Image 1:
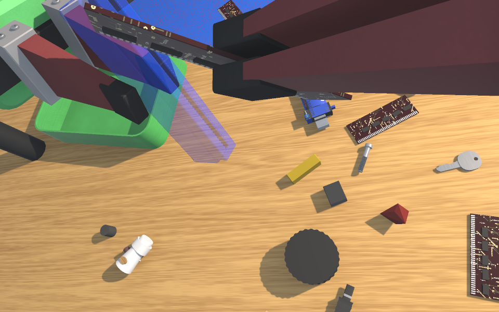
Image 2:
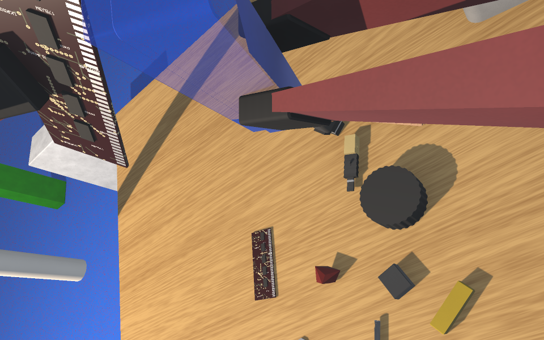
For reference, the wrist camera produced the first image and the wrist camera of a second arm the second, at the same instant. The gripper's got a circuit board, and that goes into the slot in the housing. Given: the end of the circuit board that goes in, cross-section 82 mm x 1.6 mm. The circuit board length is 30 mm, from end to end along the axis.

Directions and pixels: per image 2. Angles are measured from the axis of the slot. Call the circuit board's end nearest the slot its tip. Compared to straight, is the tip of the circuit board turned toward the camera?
No
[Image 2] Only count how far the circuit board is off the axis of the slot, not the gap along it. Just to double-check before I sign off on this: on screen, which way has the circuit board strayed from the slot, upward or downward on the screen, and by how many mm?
Upward, 3.8 mm
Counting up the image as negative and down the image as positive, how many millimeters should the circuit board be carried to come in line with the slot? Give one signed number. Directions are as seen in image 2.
+3.8 mm
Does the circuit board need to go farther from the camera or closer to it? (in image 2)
Farther from the camera, by 4.2 mm.
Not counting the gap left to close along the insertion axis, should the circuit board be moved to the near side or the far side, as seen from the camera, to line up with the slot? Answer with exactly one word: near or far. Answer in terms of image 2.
far
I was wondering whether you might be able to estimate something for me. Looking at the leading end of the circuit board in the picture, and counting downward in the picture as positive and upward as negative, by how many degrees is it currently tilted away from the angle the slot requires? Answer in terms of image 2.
+31°
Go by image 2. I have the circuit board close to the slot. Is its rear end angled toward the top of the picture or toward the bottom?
Top
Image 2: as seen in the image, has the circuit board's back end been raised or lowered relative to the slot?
it's been raised.
